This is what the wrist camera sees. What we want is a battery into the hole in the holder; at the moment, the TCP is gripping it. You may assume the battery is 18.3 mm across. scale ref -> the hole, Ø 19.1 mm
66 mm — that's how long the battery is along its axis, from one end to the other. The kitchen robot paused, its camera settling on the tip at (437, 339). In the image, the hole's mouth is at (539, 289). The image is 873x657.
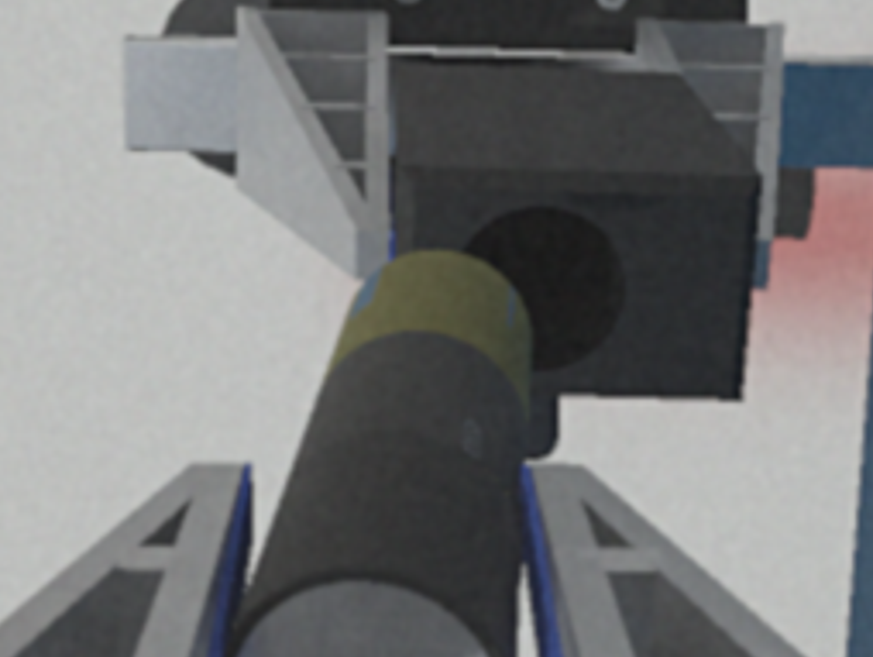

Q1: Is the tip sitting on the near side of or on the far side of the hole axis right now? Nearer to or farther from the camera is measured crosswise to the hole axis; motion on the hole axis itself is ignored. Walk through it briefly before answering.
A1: Tip at (437, 339), hole at (539, 289)
Gap along the axis ≈ 21.8 mm
Pushed straight in, it lands at (432, 270)
Its miss has a component of 36.5 px to the near side
Scale that way ≈ 8.67 px/mm
Offset = 36.5 / 8.67 = 4.2 mm
So: Near side

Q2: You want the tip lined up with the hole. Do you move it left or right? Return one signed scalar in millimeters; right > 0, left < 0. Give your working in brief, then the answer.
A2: Tip at (437, 339), hole at (539, 289)
Gap along the axis ≈ 21.8 mm
Pushed straight in, it lands at (432, 270)
Its miss has a component of 101.9 px left
Scale that way ≈ 9.13 px/mm
Offset = 101.9 / 9.13 = 11.2 mm
So: 11.2

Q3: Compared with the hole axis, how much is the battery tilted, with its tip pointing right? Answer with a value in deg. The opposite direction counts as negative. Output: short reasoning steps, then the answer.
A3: Tip at (437, 339)
50 mm back along its center line: (388, 586)
If it were straight, that would be at (454, 590)
The difference has a component of 64.9 px left
At about 14.47 px/mm, that's 64.9 / 14.47 = 4.5 mm
Its tail end leans asin(4.5 / 50) = 5° that way, so its tip points right
So: 5

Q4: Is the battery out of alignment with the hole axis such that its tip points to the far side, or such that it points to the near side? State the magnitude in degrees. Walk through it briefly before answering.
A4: If it were straight, the battery would be seen about 20° from end-on
It's seen about 20° from end-on
Its tail end leans 20 - 20 = 0°
So: 0°

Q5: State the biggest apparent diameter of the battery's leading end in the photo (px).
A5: 188

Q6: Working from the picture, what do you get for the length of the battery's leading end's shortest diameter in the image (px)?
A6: 176

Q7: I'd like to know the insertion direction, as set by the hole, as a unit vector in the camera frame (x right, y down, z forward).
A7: [0.00, -0.27, 0.96]

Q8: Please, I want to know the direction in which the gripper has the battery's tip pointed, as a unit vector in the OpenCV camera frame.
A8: [0.09, -0.26, 0.96]

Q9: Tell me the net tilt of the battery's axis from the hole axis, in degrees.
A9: 5
